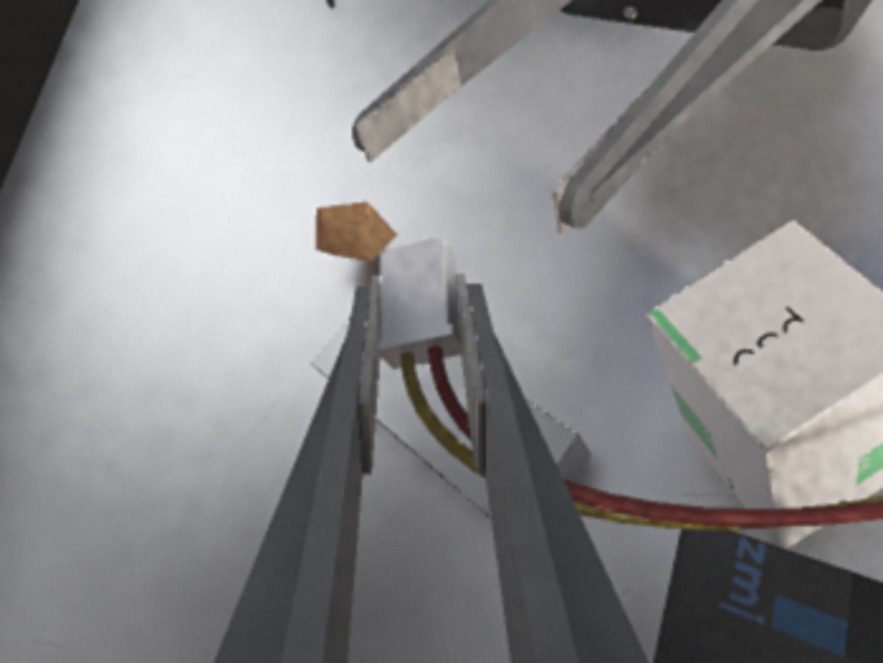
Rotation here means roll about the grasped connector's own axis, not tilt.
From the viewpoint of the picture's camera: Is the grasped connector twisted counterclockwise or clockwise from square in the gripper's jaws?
counterclockwise

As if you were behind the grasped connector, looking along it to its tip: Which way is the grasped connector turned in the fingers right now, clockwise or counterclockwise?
counterclockwise

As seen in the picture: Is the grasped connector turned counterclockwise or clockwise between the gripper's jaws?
counterclockwise

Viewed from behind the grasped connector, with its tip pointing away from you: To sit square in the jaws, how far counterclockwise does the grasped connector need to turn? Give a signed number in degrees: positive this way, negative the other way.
-22
